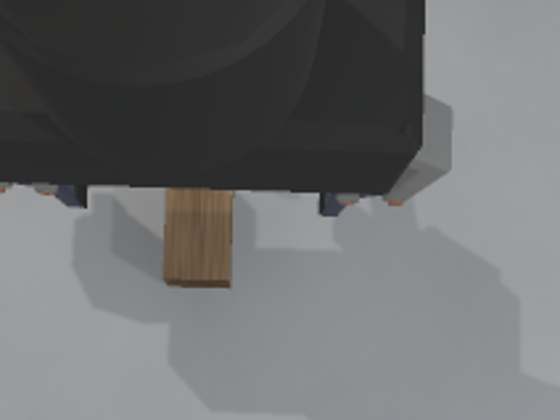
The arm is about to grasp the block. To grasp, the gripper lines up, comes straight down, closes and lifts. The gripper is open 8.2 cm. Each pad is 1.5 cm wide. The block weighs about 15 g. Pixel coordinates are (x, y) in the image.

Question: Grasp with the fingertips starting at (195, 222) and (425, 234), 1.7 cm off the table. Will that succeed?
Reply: No.
